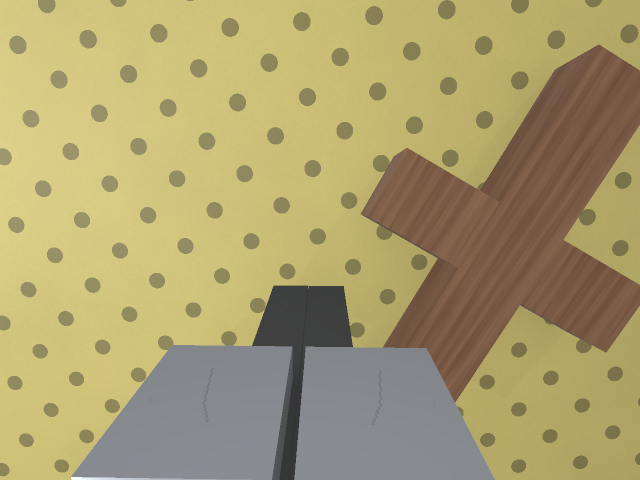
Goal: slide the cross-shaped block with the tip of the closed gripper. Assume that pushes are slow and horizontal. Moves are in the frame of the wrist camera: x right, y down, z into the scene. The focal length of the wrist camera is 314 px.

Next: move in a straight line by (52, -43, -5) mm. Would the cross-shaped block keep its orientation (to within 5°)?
No.
